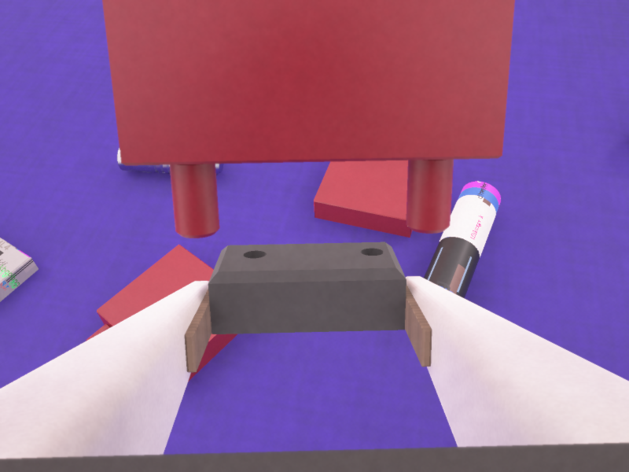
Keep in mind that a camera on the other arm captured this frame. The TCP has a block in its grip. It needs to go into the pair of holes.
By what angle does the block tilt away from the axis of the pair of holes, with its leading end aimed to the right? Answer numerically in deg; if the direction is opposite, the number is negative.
0.0
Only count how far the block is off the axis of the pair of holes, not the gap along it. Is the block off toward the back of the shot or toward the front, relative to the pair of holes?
Toward the front
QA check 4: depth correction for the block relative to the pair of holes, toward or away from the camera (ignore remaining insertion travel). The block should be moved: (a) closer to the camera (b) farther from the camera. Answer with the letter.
b
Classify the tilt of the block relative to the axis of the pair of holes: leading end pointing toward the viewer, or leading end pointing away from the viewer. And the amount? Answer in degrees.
0.0°
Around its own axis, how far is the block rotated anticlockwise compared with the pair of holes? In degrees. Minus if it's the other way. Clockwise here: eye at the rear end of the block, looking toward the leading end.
0.0
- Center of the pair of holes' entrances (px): [313, 253]
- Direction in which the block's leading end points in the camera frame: [0.02, 0.95, 0.30]
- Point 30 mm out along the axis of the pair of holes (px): [311, 141]
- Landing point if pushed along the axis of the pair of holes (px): [316, 409]
